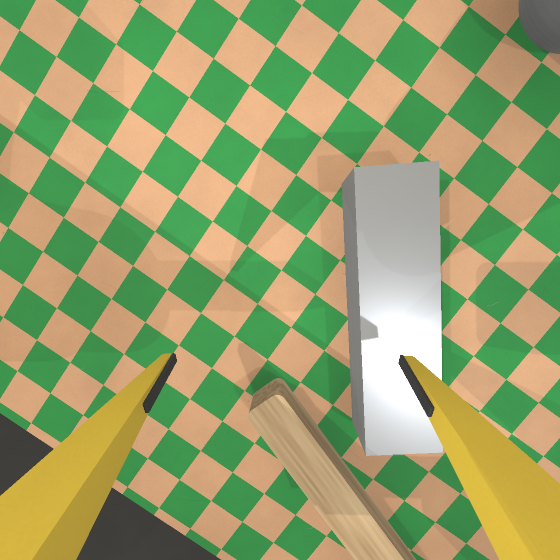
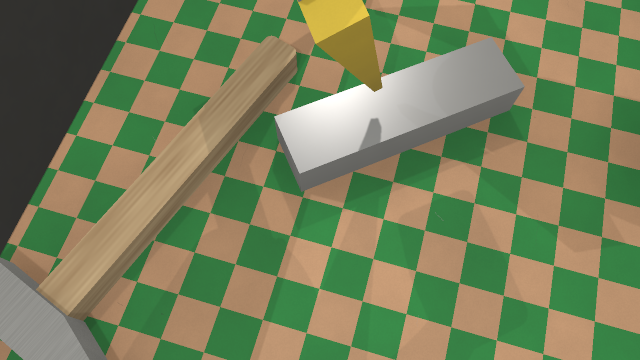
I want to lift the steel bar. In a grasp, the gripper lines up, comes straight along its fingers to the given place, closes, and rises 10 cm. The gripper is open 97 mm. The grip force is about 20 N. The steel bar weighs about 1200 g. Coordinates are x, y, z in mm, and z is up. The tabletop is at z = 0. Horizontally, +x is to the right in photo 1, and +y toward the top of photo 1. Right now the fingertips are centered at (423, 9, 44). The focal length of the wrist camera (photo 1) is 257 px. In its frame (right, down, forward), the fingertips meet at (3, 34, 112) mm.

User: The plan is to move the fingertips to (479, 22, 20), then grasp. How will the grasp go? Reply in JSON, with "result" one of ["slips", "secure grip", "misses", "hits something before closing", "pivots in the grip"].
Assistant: {"result": "secure grip"}
